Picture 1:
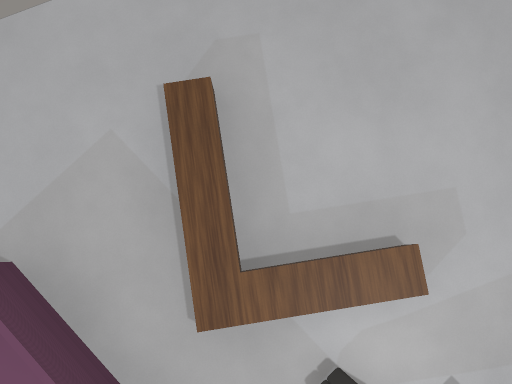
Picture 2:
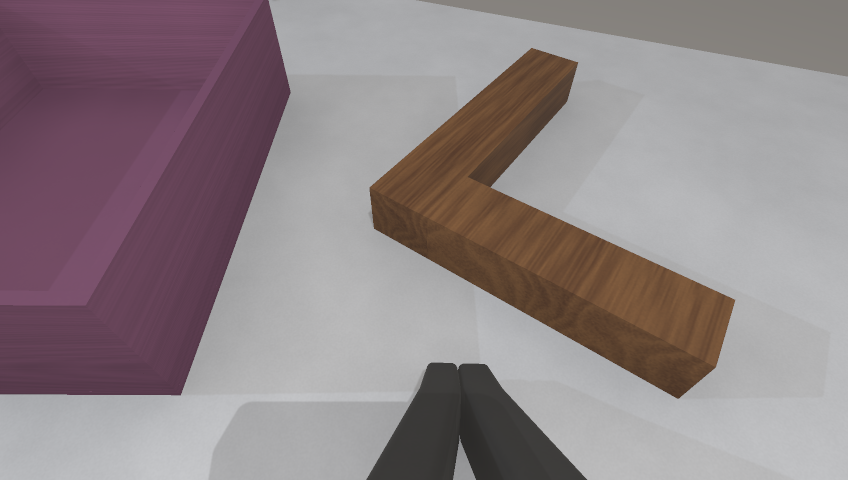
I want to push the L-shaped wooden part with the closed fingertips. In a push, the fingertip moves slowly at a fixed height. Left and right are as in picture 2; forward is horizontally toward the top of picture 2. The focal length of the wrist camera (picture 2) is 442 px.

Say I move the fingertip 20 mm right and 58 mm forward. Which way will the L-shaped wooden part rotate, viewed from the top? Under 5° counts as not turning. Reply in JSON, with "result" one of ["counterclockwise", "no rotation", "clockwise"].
{"result": "no rotation"}

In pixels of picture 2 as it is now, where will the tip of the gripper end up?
(501, 247)
